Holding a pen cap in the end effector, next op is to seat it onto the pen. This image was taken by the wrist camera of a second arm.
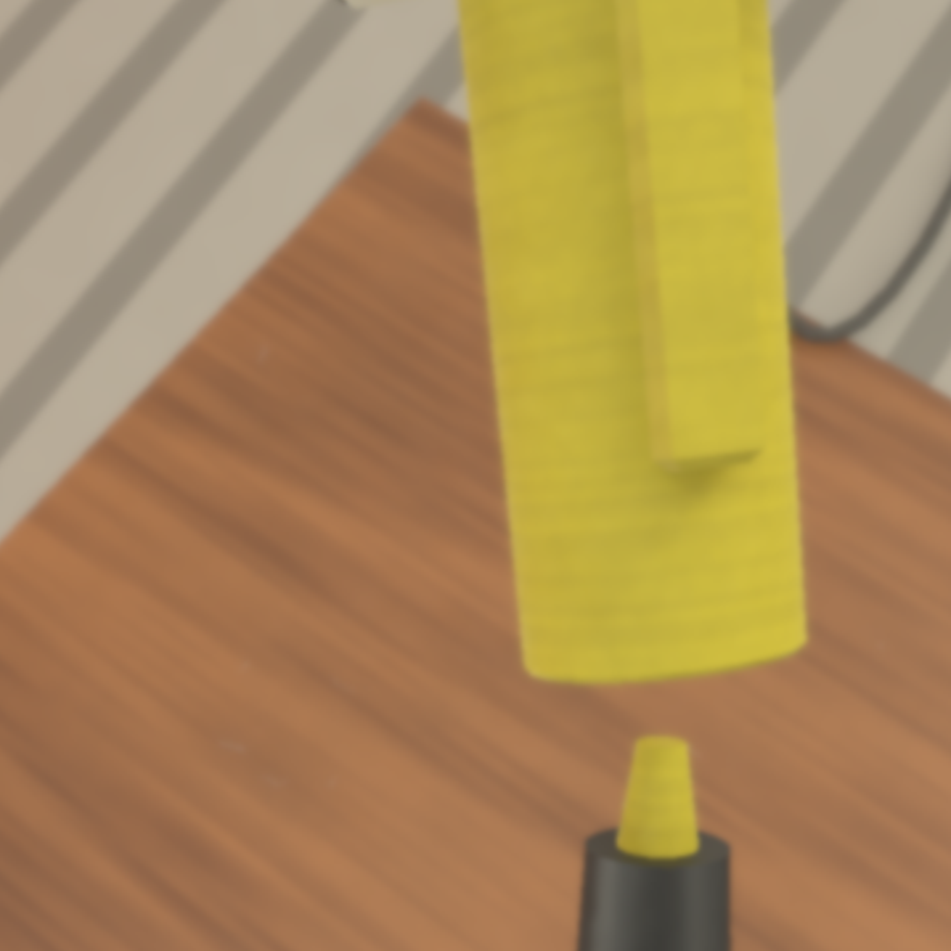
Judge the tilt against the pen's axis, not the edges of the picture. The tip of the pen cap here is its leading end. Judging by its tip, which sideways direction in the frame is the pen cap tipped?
Right
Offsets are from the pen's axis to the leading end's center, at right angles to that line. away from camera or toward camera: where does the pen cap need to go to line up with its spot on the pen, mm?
away from camera, 8 mm
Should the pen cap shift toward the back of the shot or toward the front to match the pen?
Toward the back
